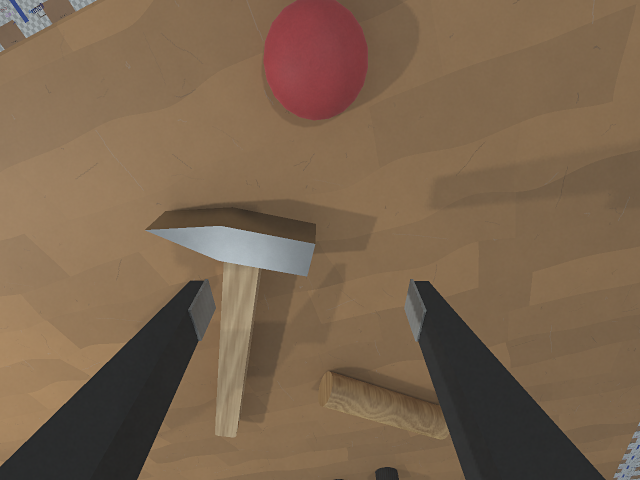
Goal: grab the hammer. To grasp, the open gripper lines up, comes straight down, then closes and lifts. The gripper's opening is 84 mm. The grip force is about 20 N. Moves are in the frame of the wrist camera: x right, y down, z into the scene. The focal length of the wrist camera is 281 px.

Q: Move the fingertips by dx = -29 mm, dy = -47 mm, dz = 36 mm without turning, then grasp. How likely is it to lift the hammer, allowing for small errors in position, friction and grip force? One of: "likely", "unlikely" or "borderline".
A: unlikely
